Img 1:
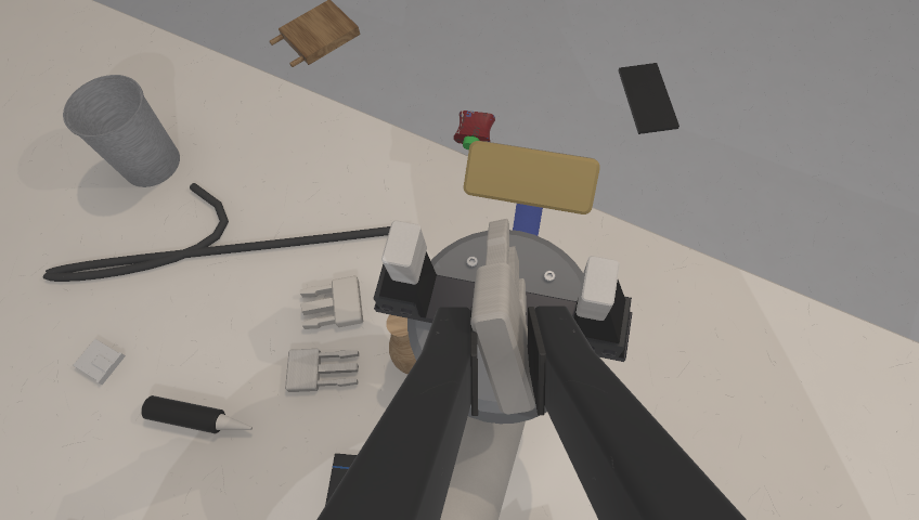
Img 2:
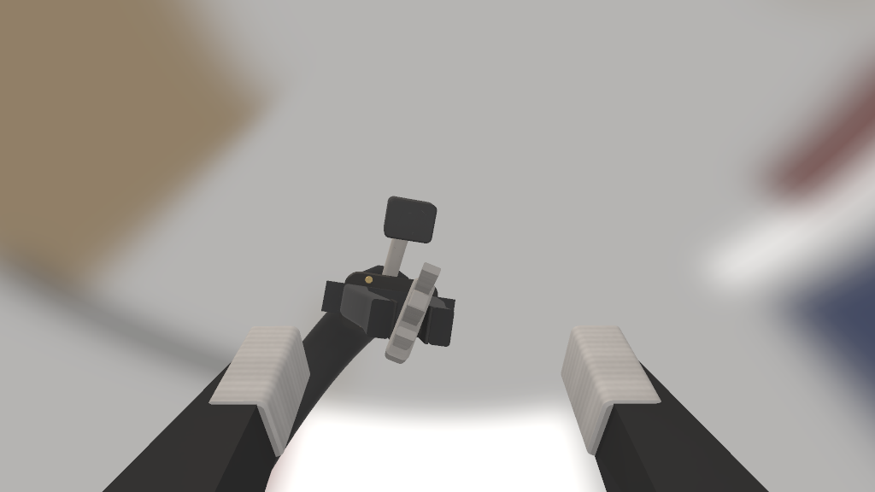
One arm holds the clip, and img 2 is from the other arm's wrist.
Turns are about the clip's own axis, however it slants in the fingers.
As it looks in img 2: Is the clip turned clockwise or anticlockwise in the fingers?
Clockwise

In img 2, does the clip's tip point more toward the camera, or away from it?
Toward

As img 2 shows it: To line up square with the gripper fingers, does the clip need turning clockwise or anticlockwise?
Anticlockwise

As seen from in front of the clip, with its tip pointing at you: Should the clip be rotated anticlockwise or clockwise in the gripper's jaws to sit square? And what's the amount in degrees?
Anticlockwise, 14.5°

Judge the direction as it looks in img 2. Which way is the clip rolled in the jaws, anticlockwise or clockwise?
Clockwise
